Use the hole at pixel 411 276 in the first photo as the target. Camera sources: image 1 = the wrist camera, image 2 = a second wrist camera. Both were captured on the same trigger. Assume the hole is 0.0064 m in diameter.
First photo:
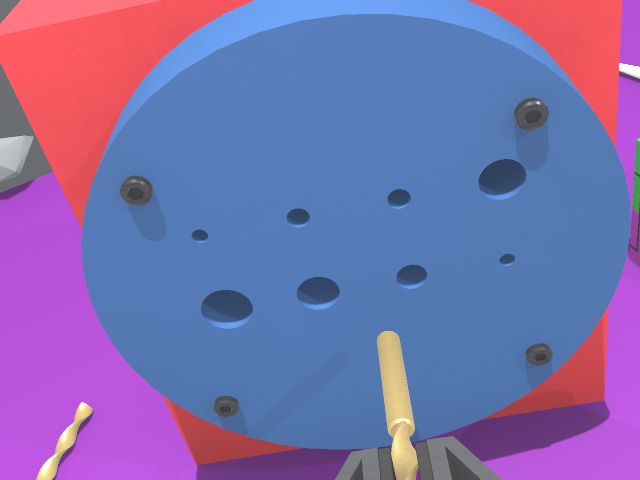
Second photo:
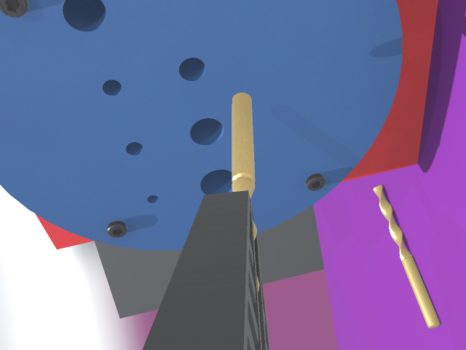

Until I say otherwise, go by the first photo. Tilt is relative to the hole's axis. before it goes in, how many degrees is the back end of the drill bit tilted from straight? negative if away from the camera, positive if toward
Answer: +10°

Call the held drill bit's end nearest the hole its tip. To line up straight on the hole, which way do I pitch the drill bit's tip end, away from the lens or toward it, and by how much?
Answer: Toward the lens, 10°

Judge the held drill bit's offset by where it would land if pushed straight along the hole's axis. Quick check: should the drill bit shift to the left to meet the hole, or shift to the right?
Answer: It should shift to the right.

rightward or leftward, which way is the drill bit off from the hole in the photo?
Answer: leftward

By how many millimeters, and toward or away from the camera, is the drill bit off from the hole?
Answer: 9.9 mm away from the camera.

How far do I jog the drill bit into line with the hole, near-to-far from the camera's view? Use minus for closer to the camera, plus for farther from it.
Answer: -9.9 mm
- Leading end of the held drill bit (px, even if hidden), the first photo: [388, 339]
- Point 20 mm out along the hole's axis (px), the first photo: [426, 346]
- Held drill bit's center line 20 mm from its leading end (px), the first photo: [397, 401]
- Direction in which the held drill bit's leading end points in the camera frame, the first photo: [0.00, -0.44, 0.90]
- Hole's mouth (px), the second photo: [192, 69]
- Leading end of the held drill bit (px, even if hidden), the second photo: [241, 99]
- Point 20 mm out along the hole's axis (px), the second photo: [204, 119]
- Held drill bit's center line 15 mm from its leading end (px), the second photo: [242, 140]
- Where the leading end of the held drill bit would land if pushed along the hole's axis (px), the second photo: [236, 84]
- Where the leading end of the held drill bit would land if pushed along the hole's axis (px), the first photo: [384, 317]

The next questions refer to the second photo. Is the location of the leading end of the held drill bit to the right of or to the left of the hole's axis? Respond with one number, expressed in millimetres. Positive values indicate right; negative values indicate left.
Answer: 9.4
